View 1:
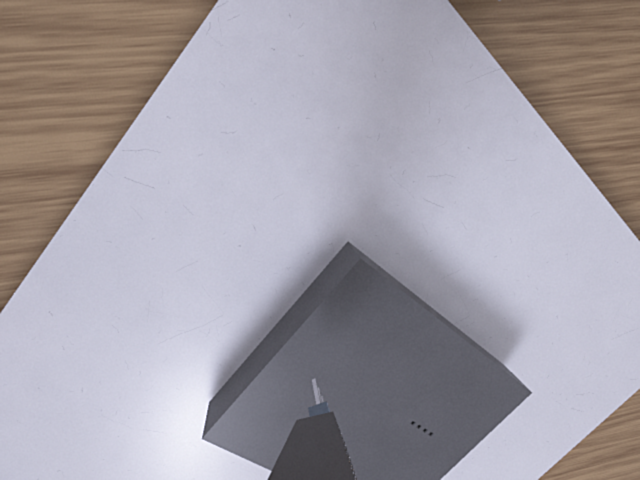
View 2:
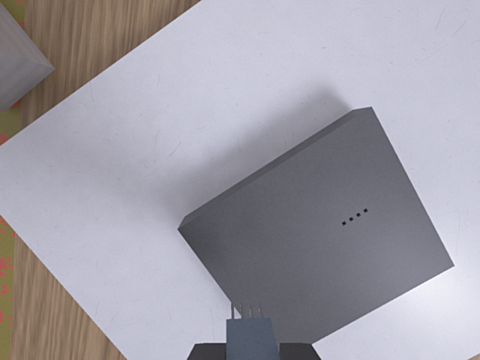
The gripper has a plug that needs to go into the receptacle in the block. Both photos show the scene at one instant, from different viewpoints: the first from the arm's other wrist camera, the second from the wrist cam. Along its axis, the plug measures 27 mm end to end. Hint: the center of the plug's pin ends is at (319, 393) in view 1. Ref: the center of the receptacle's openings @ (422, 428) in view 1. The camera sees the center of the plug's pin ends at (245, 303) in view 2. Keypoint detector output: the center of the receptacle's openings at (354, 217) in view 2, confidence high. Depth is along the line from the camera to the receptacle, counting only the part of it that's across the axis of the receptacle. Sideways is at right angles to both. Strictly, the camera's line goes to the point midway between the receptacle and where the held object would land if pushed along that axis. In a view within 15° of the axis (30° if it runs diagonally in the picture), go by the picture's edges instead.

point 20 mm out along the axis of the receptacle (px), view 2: (393, 245)
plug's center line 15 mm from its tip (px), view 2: (251, 348)
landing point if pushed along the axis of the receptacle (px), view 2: (244, 280)
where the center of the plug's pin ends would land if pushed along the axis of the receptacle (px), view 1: (312, 359)
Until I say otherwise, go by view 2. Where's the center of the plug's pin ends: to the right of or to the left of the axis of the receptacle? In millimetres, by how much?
left, 40 mm
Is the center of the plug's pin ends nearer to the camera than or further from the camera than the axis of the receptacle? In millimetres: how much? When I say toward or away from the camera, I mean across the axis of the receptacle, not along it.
further, 3 mm
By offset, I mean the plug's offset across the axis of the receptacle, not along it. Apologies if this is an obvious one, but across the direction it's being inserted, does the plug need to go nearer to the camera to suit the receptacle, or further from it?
nearer
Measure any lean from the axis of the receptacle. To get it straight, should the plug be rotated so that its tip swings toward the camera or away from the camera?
Away from the camera
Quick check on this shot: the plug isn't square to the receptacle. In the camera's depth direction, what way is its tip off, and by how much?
Toward the camera, 2°
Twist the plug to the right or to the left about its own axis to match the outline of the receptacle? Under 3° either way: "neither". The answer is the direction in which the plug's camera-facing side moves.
left
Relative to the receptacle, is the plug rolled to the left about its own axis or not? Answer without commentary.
no
